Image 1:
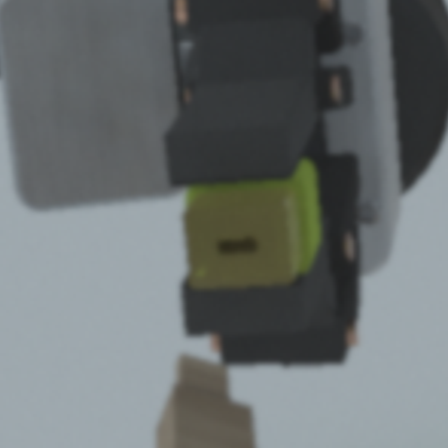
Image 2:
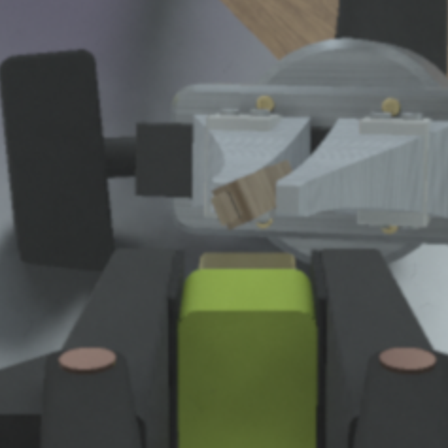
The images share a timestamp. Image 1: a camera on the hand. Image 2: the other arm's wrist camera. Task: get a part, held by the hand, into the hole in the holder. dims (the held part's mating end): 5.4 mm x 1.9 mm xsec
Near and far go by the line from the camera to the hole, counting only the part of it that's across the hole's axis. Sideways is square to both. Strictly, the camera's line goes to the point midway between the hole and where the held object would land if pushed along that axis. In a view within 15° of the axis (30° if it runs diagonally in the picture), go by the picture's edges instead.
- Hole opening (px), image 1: (237, 246)
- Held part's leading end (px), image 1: (201, 366)
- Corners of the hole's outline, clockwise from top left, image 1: (216, 240), (256, 238), (257, 253), (218, 255)
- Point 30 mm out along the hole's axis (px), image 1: (203, 307)
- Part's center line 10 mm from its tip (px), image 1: (204, 418)
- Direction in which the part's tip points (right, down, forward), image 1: [-0.01, -0.43, 0.90]
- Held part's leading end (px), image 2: (220, 210)
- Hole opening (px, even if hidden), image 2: (247, 311)
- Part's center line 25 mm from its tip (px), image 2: (250, 196)
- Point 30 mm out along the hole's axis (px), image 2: (247, 239)
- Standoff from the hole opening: 68.4 mm
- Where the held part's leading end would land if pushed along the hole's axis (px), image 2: (208, 361)
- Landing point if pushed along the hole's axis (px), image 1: (280, 210)
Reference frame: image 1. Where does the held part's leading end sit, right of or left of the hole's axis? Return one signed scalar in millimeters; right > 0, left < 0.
+2.9
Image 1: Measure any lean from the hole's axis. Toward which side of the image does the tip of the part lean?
Left
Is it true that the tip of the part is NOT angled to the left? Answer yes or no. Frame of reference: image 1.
no
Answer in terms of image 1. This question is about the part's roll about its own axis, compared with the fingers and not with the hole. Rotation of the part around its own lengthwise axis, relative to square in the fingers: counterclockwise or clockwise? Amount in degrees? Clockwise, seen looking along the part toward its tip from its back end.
25.6 deg clockwise
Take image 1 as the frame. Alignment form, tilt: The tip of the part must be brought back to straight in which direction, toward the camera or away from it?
The tip must be brought back 5.4° away from the camera.
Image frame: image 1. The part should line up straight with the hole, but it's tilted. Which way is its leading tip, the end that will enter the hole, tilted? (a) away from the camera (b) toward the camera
b
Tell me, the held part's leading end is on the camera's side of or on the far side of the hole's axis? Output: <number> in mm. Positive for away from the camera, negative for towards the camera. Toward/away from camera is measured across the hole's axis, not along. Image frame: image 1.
-7.4
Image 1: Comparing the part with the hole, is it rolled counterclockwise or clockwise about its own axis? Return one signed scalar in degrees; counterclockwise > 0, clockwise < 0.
-25.6
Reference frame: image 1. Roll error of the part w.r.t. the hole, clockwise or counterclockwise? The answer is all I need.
Clockwise
